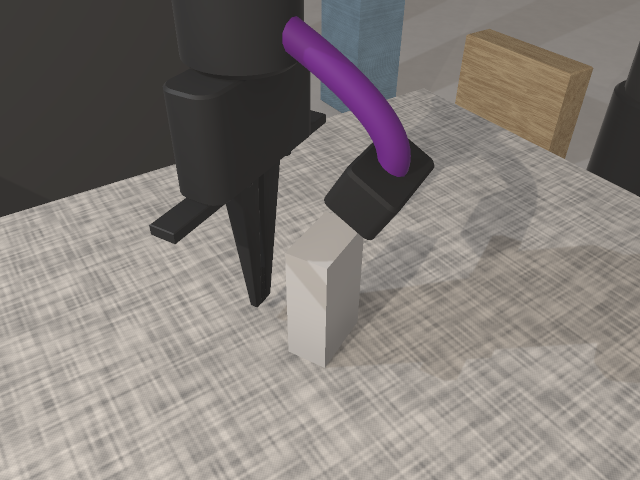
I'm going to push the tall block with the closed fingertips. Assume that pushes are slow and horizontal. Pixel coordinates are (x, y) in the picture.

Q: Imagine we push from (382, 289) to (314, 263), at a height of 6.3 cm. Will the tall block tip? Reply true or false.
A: true
